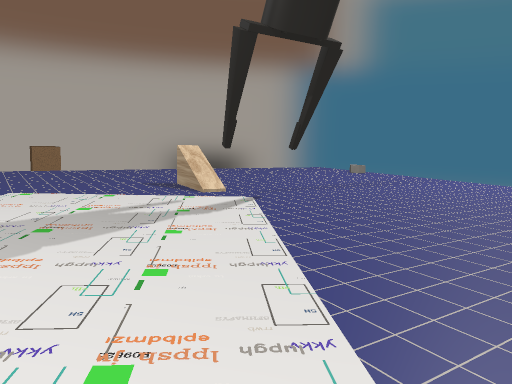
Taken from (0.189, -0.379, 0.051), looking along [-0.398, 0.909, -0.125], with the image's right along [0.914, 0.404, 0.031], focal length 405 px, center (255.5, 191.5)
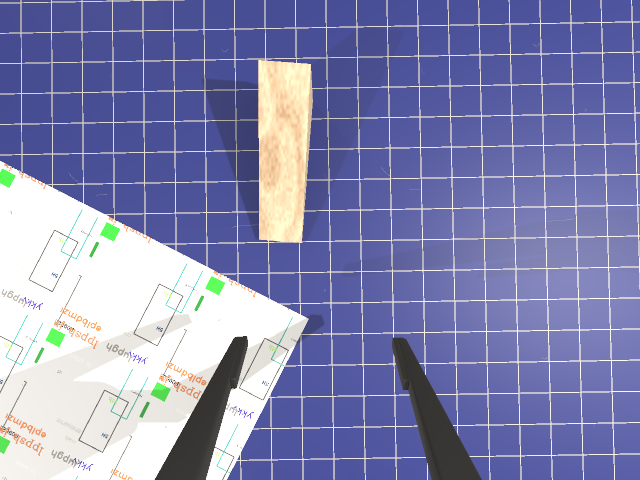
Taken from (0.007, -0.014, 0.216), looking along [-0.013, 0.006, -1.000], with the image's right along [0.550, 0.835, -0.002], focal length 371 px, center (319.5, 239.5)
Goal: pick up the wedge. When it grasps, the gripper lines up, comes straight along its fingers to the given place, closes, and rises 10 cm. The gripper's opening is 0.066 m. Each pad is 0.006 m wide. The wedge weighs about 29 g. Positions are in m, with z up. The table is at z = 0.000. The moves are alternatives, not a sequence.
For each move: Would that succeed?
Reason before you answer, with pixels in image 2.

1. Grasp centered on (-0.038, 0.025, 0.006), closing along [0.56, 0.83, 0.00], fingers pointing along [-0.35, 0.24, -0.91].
Open fingertips: (275, 141) and (391, 142)
Their height above the table: 0.006 m
Way in: a finger hits the wedge at (269, 144).
Answer: No

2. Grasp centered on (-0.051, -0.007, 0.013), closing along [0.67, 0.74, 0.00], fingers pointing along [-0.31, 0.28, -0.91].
Open fingertips: (213, 141) and (332, 159)
Their height above the table: 0.013 m
Way in: clear.
The fingers overlap it by 0.013 m from their tips.
Width at the pads: 0.024 m
Once gripped, the pads press on it head-on.
Weight: about 29 g
Center of mass: (285, 142)
The pads can hold that.
Answer: Yes
